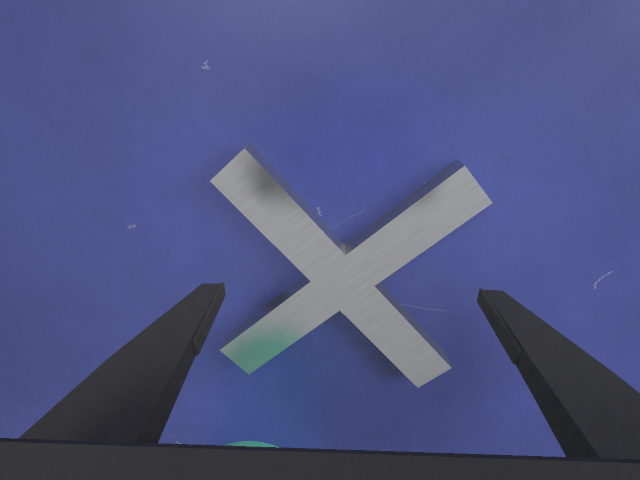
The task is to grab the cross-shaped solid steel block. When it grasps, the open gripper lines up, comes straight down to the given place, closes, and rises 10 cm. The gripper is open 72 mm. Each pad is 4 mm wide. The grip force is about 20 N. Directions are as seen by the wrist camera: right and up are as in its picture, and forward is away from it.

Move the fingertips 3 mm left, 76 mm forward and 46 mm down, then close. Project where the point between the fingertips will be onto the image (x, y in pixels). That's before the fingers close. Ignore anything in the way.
[332, 369]

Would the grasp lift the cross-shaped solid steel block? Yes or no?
No

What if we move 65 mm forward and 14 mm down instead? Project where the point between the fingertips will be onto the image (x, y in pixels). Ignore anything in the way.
[339, 305]

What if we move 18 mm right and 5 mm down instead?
[413, 310]
